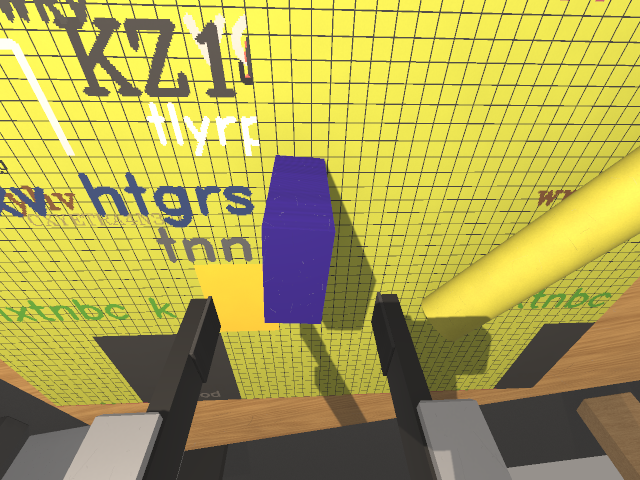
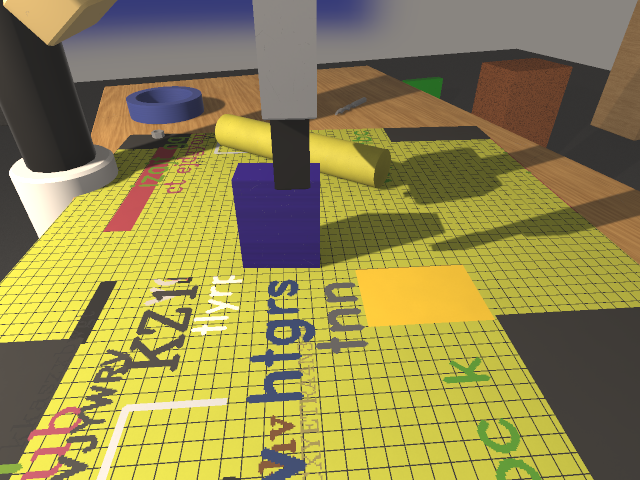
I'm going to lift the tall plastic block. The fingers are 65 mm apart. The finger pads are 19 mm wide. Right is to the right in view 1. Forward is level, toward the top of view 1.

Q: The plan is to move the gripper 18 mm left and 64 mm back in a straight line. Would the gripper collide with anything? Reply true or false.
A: false
